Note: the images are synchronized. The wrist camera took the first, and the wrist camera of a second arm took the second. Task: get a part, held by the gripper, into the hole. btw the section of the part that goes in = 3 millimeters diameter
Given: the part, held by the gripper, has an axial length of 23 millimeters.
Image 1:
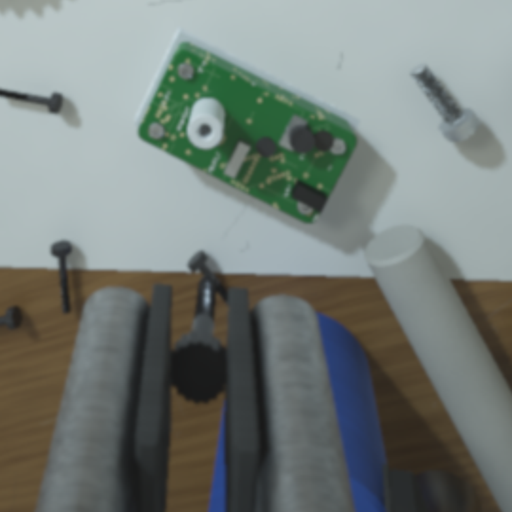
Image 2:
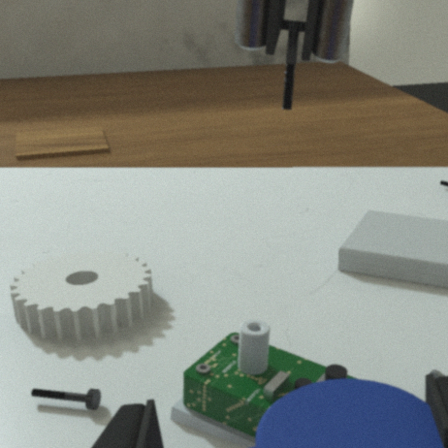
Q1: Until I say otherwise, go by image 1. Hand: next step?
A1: Swing the part's rear end 9° farther from the camera, pivoting on its tip. Shift the part 4 mm left and 2 mm farther from the camera. Then slide it straight in.

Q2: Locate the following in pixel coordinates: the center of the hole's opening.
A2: [205, 132]

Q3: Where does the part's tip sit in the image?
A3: [207, 284]

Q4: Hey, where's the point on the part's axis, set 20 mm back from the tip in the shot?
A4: [200, 357]

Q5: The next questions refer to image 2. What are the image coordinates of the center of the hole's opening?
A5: [255, 326]

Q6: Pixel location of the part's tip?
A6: [286, 109]

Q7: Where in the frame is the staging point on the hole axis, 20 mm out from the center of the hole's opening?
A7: [258, 272]

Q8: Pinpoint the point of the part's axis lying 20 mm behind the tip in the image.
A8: [293, 33]

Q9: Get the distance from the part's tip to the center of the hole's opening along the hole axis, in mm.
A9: 71 mm

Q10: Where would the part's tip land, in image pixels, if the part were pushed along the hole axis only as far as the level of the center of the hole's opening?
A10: [269, 326]

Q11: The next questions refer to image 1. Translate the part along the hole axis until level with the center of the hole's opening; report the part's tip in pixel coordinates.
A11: [221, 127]

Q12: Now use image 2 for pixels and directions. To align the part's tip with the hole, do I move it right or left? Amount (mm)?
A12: Left, 5 mm

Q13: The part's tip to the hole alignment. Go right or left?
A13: Left
